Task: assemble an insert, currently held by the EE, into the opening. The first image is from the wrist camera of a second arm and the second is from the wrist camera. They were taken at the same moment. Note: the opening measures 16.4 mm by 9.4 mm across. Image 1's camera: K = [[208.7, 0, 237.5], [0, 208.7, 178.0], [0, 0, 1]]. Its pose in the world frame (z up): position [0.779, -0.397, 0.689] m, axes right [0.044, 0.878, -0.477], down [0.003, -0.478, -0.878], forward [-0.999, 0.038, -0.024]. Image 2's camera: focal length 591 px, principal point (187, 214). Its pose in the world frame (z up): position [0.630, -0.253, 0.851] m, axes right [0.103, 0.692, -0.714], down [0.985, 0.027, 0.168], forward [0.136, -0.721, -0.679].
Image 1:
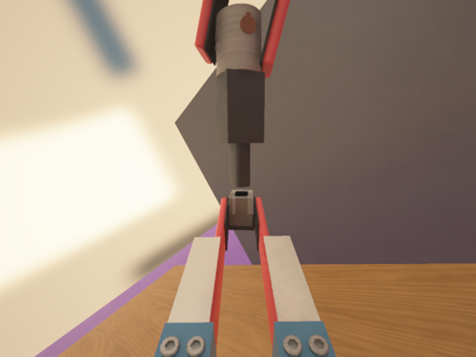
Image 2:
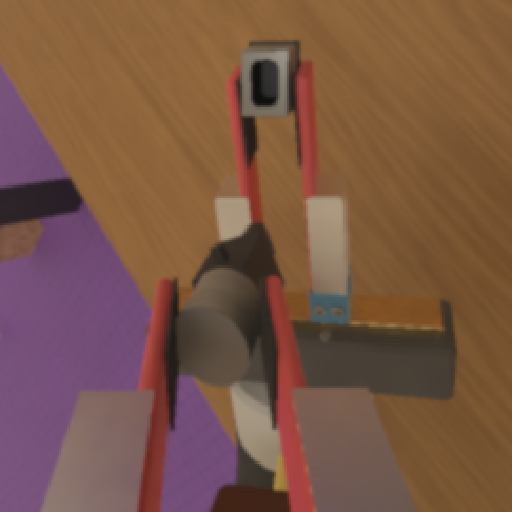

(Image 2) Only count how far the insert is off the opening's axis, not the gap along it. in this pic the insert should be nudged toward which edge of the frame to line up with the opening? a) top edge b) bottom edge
a
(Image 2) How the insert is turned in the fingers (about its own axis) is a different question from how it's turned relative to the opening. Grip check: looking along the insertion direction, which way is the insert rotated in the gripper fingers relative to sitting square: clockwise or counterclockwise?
Counterclockwise
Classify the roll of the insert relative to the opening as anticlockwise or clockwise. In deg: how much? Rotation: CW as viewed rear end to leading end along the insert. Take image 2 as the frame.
Anticlockwise, 23°
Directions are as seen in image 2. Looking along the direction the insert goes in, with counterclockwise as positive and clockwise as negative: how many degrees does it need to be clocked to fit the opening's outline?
-23°
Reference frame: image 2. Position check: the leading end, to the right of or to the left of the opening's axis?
Right
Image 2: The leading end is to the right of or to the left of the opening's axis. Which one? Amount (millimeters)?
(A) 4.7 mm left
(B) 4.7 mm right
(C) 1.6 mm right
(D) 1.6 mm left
B
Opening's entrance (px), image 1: (241, 193)
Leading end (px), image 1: (239, 184)
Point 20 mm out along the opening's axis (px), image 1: (241, 168)
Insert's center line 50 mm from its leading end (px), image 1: (238, 80)
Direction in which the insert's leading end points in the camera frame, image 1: [0.01, 0.98, 0.18]
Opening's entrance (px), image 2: (264, 84)
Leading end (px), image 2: (261, 239)
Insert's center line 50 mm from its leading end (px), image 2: (231, 302)
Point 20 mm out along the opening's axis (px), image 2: (254, 92)
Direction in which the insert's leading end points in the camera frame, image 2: [0.29, -0.34, 0.90]
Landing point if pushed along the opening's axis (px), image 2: (269, 221)
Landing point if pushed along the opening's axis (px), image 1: (239, 219)
